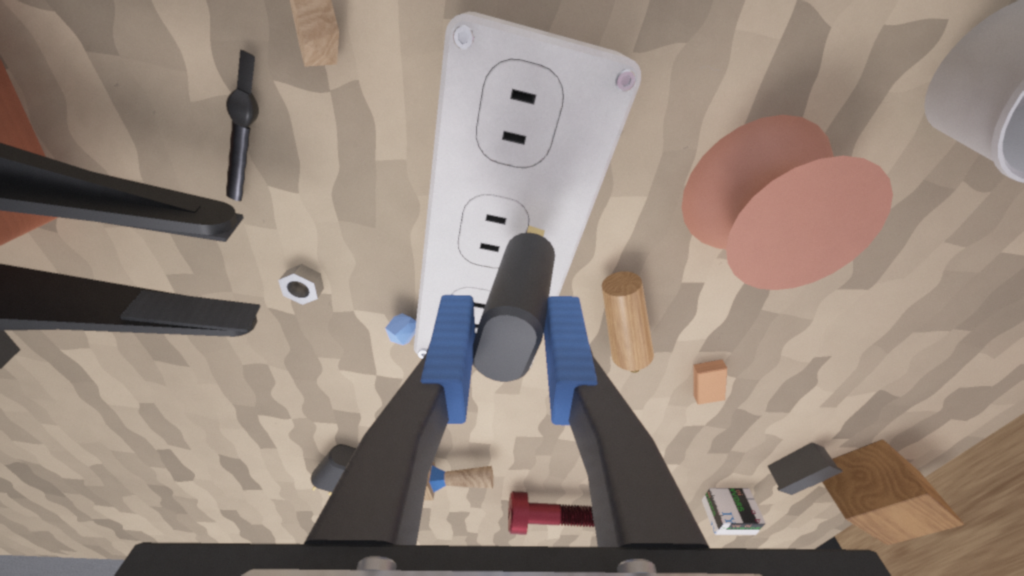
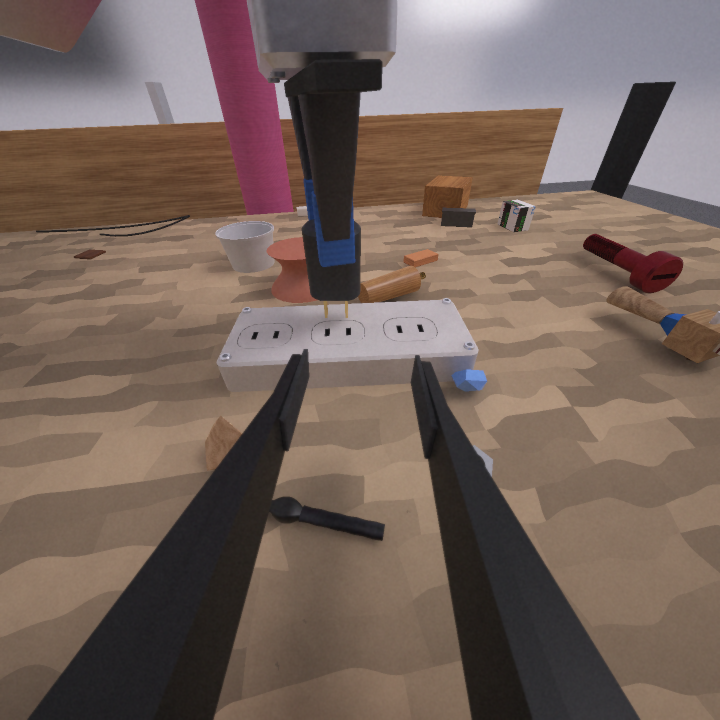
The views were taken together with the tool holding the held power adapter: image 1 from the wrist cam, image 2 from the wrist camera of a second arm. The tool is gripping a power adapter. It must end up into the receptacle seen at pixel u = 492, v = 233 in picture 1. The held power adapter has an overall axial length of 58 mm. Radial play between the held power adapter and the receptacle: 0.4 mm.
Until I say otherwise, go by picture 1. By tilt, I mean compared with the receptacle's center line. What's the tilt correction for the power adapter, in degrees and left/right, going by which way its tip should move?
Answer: 9° left
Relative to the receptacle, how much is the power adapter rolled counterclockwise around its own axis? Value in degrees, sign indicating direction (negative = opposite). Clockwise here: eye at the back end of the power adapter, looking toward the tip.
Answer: -2
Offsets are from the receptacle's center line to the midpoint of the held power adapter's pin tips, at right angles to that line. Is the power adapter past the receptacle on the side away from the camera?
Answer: Yes
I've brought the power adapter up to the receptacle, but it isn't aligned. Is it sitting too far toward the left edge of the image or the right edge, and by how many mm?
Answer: The right edge, 15.2 mm
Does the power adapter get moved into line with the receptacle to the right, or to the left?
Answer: left
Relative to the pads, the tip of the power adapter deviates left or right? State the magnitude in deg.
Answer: 9° right
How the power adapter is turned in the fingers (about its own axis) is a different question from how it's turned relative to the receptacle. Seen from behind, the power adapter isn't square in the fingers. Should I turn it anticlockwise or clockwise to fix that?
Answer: anticlockwise
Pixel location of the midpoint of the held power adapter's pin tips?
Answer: [531, 242]
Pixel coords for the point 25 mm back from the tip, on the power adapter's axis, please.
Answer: [522, 280]
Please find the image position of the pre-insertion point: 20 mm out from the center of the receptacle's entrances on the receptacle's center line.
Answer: [490, 262]
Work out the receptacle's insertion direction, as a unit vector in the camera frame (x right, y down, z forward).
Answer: [0.00, -0.61, 0.79]
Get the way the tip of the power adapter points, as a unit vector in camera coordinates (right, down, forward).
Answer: [0.17, -0.59, 0.79]
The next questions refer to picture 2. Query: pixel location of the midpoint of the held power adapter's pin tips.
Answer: [336, 315]
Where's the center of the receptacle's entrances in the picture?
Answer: [337, 331]
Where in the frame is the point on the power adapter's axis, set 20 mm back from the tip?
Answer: [335, 288]
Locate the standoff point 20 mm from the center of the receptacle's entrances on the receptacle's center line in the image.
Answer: [335, 302]
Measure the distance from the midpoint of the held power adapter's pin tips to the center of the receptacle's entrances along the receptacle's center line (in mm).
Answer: 2.4
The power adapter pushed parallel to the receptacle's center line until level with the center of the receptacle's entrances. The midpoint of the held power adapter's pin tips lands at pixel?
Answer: [336, 318]
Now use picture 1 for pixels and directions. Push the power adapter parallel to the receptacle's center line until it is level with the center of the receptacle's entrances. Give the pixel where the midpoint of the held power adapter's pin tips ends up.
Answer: [531, 239]
